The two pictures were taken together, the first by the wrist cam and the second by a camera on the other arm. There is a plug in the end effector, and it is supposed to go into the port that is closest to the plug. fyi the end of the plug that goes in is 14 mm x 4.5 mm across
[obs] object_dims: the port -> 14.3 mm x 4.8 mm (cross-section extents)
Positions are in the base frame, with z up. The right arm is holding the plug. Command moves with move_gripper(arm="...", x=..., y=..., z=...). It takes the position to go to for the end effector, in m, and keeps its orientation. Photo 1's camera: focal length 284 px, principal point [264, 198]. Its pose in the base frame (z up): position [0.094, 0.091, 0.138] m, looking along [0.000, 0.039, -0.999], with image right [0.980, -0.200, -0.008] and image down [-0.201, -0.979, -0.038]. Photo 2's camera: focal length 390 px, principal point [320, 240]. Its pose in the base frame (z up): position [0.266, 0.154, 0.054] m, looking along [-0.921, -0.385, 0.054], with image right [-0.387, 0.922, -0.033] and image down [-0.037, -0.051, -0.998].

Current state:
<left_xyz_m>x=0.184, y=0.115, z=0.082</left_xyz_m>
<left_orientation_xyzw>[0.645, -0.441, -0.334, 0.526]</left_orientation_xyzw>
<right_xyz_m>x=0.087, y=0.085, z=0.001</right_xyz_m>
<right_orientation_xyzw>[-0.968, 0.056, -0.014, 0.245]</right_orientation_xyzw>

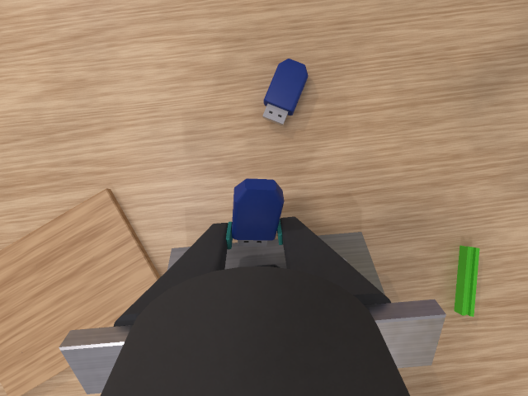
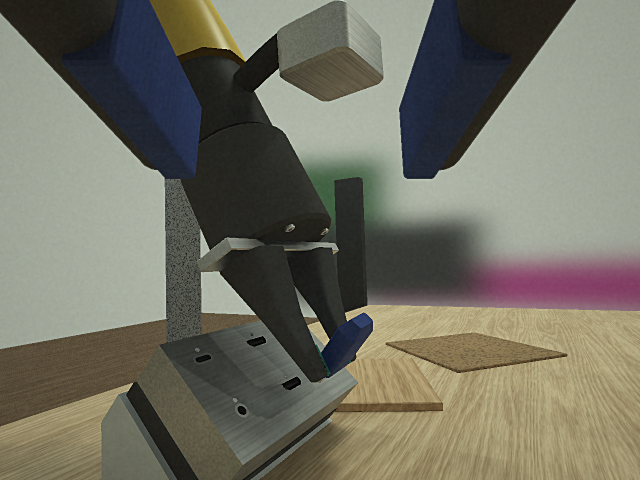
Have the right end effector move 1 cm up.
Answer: move_gripper(arm="right", x=0.087, y=0.085, z=0.011)

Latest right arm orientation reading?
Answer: [-0.968, 0.056, -0.014, 0.245]
